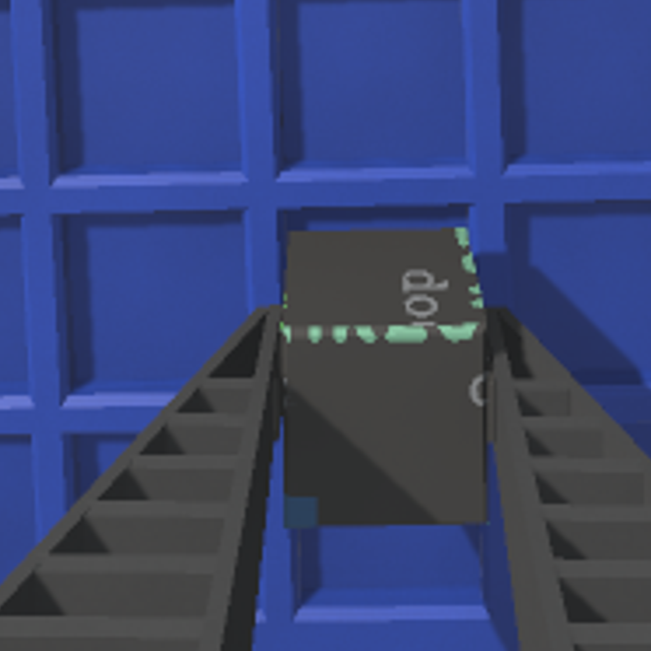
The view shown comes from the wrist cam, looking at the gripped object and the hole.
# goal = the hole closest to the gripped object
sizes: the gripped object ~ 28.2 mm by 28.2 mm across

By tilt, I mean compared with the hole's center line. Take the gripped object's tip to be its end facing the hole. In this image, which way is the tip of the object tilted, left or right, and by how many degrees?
Left, 2.1 degrees
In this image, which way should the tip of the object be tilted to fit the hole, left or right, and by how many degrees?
Right, 2.1 degrees
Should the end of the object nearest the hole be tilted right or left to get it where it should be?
right
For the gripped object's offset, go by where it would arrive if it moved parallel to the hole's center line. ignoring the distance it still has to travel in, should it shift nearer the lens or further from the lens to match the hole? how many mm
further from the lens, 3.5 mm
